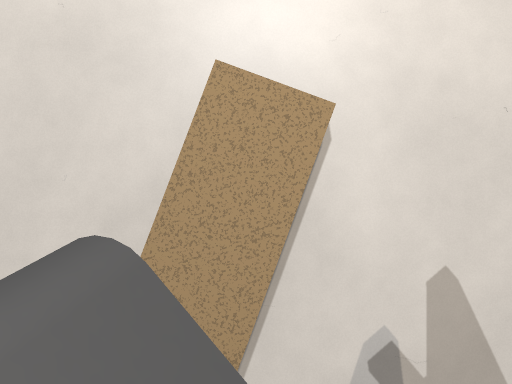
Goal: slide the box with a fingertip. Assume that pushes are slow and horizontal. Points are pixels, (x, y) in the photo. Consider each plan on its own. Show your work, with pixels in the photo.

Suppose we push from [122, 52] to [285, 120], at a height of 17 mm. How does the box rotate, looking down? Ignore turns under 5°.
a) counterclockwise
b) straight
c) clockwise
Center of mass: [226, 216]
Looking along the push, its line passes 56 mm left of the center of mass.
Pushing on the left turns it clockwise.
Answer: c

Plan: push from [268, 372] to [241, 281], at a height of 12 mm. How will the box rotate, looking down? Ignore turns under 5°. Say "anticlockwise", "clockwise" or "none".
Center of mass: [226, 216]
Looking along the push, its line passes 2 mm left of the center of mass.
The fingertip meets that side 53° from head-on, so it slides along it, and the force ends up left of the center of mass.
That turns it clockwise.
Answer: clockwise

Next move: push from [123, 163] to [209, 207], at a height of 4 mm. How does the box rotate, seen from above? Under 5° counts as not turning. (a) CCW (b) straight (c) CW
Center of mass: [226, 216]
The line of the push goes through the center of mass.
That leaves almost no lever to turn it.
Answer: b

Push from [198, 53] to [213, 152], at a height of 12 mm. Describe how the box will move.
Center of mass: [226, 216]
Looking along the push, its line passes 2 mm right of the center of mass.
The fingertip meets that side 61° from head-on, so it slides along it, and the force ends up left of the center of mass.
That turns it clockwise.
Answer: It slides, and turns clockwise by about 15° (seen from above).

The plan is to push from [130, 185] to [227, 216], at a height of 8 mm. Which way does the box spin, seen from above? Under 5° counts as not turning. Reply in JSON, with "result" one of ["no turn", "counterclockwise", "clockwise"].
Center of mass: [226, 216]
The line of the push goes through the center of mass.
That leaves almost no lever to turn it.
Answer: {"result": "no turn"}

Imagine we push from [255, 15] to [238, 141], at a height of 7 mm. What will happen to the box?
Center of mass: [226, 216]
The line of the push goes through the center of mass.
That leaves almost no lever to turn it.
Answer: It slides along with almost no turn.
